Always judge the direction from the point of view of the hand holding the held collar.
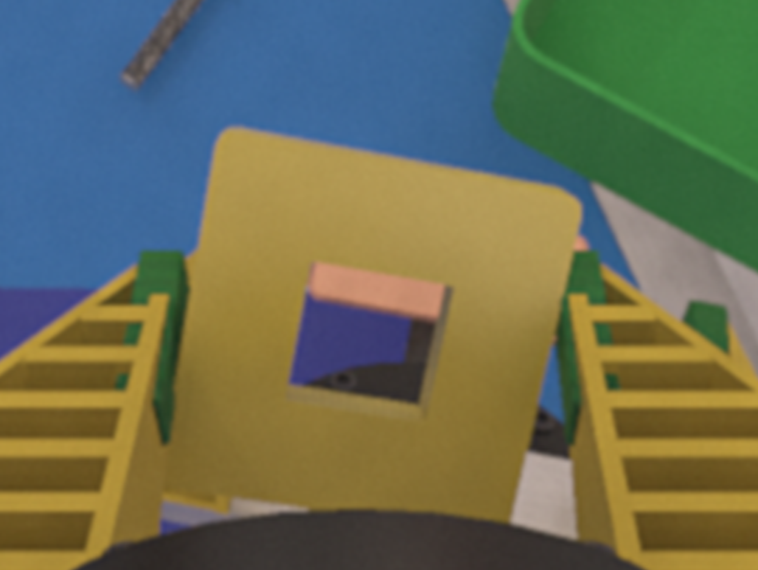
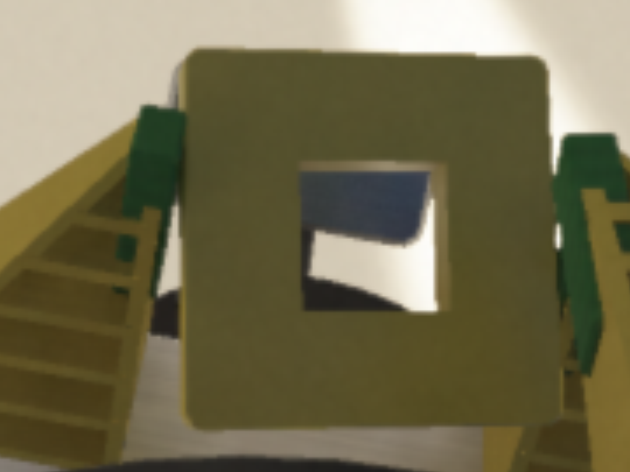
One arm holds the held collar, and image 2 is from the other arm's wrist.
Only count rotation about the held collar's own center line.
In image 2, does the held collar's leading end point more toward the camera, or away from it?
Toward
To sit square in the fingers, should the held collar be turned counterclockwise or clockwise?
Counterclockwise
